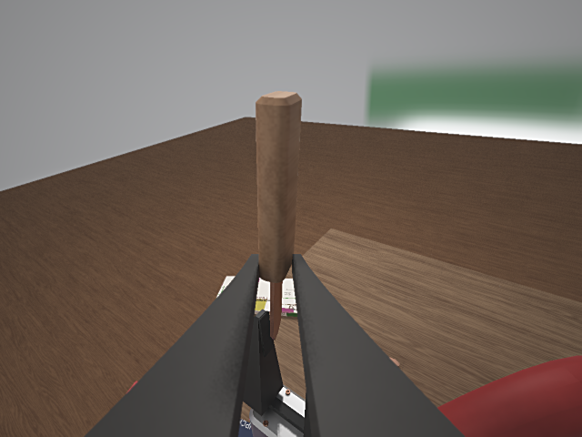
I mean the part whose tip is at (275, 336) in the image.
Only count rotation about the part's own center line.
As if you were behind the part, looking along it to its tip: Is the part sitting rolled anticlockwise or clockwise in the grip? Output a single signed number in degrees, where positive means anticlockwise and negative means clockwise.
-19

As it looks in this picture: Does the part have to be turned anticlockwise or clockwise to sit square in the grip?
Anticlockwise

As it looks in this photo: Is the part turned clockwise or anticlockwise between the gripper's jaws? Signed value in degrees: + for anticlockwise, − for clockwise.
-19

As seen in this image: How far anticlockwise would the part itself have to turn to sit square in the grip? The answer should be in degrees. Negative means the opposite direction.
+19
